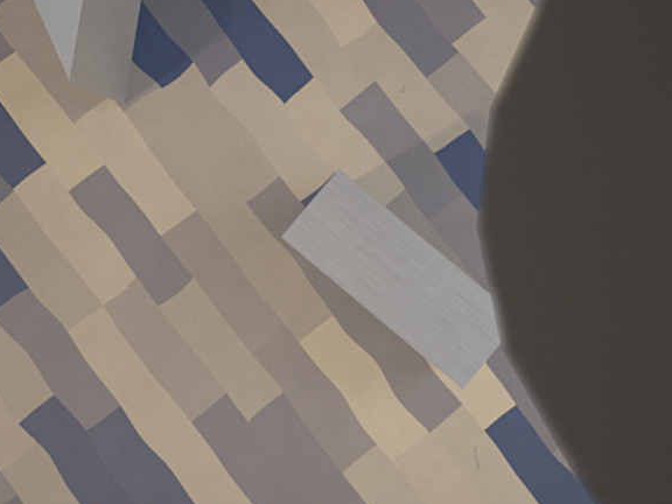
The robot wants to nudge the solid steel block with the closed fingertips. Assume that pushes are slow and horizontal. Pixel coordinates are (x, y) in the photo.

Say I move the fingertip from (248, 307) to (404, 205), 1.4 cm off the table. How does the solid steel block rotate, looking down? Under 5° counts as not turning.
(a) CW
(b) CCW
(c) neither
a
